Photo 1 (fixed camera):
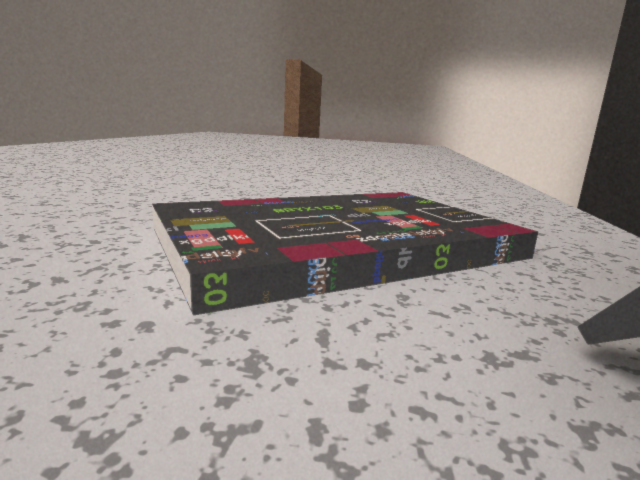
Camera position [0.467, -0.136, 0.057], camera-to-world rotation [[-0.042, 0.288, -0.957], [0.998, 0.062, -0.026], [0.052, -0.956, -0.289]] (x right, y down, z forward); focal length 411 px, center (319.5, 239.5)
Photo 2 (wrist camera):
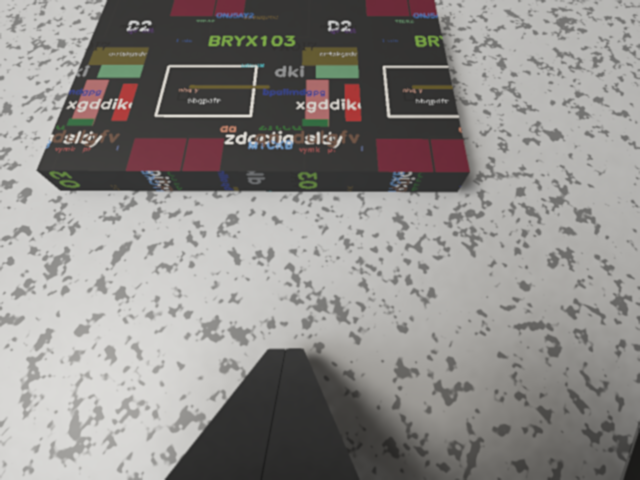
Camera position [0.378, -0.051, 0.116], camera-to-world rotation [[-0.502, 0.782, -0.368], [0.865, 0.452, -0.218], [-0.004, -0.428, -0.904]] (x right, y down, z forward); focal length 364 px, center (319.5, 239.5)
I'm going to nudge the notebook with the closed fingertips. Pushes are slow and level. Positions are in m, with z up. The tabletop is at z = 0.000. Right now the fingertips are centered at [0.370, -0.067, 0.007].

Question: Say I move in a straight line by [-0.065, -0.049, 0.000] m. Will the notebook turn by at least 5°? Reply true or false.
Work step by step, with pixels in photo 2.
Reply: The push goes from [286, 353] to [269, 135].
In photo 2, it goes mostly up.
The center of mass is at [264, 85].
The push's line passes through the center of mass.
Pushing up, through the center of mass, slides it with almost no turn.
Answer: false
